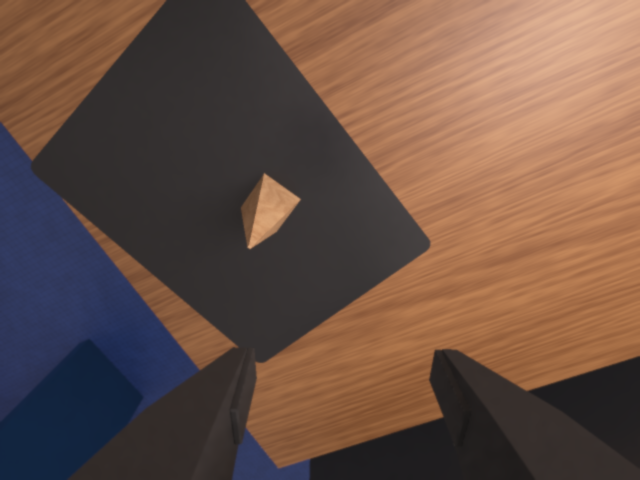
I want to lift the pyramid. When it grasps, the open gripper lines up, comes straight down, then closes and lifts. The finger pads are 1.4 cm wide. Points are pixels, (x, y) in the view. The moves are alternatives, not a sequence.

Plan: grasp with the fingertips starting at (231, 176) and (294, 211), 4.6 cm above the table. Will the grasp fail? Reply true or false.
true

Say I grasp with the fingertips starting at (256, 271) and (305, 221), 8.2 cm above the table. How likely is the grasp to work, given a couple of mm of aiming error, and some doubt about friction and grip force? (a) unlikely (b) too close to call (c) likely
a

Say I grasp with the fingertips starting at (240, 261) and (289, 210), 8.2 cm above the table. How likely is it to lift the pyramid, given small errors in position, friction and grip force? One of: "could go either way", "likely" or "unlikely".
likely

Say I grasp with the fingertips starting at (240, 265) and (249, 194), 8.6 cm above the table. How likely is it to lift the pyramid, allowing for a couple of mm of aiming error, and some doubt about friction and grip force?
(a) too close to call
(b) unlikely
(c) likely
a

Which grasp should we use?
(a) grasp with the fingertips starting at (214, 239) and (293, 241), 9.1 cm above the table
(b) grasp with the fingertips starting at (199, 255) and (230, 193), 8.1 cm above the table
(a)

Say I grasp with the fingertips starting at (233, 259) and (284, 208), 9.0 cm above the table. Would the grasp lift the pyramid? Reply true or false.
true

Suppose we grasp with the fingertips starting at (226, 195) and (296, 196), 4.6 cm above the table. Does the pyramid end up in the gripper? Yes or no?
No

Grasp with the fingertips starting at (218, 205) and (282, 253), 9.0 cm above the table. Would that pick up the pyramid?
Yes.

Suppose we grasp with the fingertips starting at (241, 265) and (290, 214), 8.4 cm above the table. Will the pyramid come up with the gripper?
Yes

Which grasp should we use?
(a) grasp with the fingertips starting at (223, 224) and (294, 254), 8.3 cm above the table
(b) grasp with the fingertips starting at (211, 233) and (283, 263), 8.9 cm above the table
(a)
